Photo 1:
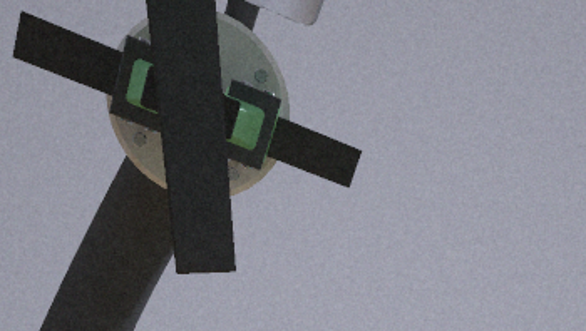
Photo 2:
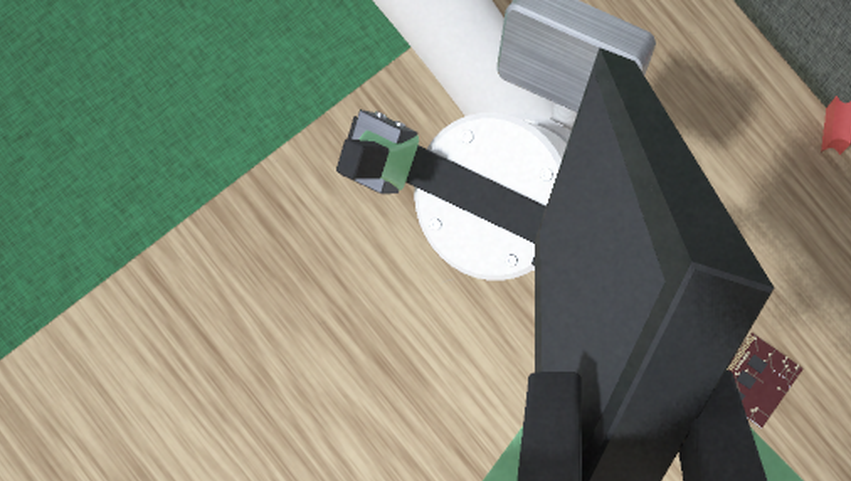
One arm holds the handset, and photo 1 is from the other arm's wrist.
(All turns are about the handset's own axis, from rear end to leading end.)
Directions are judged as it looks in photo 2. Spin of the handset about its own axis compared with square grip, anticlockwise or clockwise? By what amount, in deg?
21° clockwise
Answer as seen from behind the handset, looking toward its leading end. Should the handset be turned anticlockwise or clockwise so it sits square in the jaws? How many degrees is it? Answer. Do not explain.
21° anticlockwise
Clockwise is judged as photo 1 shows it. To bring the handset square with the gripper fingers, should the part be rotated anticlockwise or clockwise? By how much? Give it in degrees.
21° clockwise
